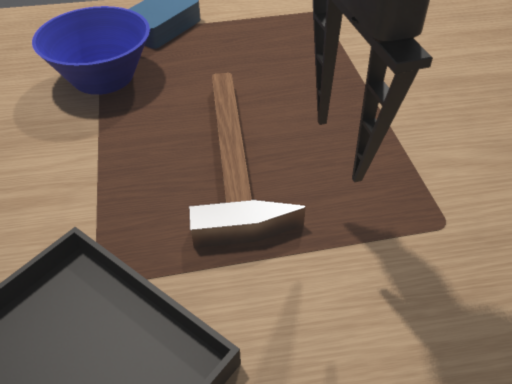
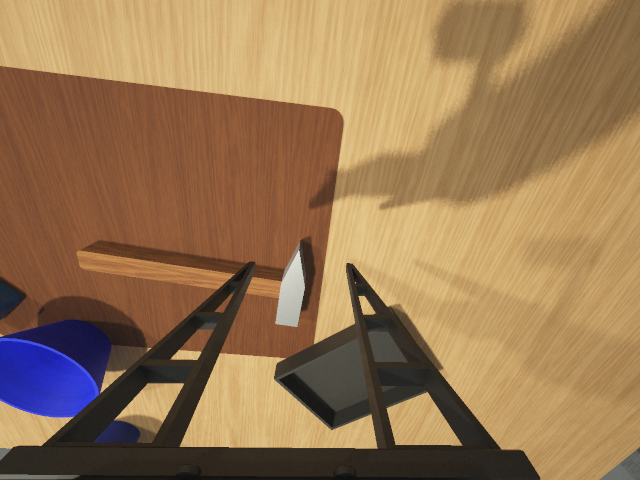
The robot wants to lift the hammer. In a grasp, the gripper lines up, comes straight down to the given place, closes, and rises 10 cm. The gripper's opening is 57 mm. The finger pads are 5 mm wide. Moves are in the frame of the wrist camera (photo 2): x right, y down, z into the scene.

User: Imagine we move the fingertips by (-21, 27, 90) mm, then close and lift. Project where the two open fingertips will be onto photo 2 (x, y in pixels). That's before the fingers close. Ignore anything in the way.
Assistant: (258, 283) and (315, 284)

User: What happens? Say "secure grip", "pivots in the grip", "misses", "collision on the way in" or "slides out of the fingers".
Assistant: collision on the way in
